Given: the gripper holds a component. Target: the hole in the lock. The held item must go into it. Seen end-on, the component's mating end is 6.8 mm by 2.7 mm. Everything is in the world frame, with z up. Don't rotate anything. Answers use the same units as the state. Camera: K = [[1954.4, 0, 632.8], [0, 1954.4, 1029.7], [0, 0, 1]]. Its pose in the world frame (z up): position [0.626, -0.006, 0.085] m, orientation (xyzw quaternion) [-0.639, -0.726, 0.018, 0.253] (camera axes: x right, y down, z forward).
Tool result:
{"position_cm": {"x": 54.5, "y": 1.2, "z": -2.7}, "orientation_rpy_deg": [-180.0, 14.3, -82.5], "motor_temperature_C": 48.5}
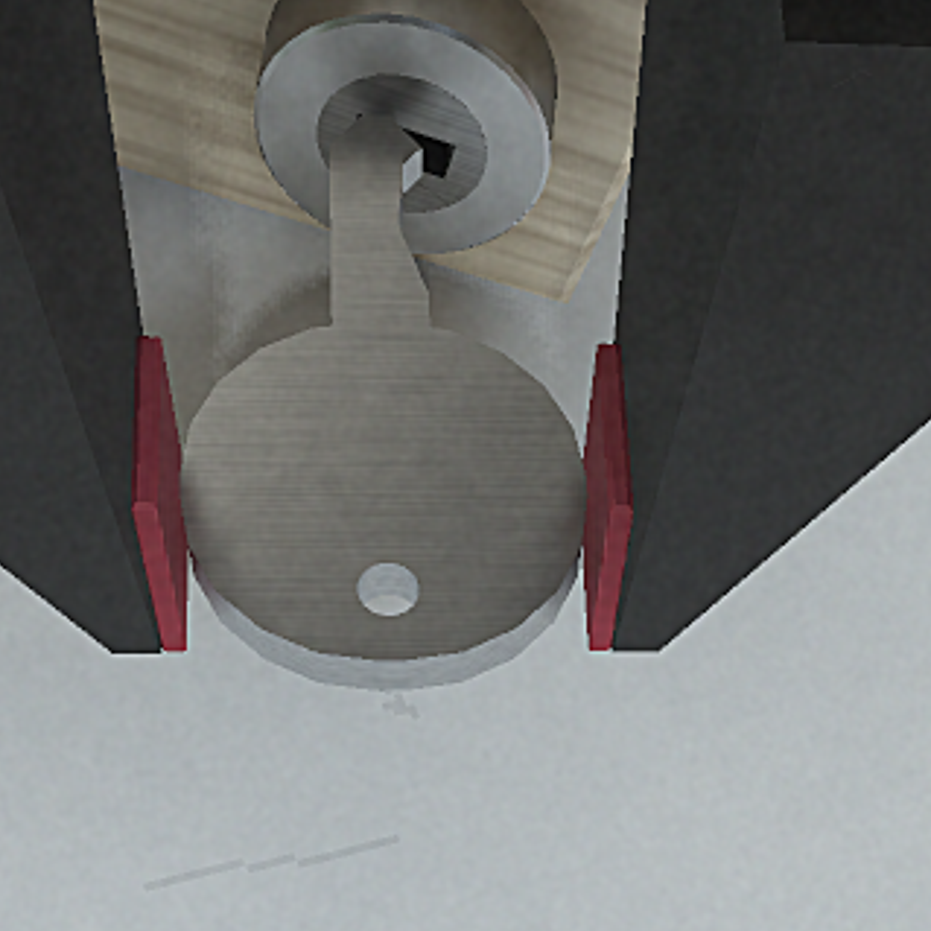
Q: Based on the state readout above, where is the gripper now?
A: {"x": 54.5, "y": 1.2, "z": -2.7}

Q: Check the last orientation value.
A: [-180.0, 14.3, -82.5]

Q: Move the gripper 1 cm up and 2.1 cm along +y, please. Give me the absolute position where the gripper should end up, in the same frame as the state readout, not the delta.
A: {"x": 54.5, "y": 3.3, "z": -1.7}

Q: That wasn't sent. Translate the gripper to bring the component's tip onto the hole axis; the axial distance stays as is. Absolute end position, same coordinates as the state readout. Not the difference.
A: {"x": 54.5, "y": 1.4, "z": -2.9}
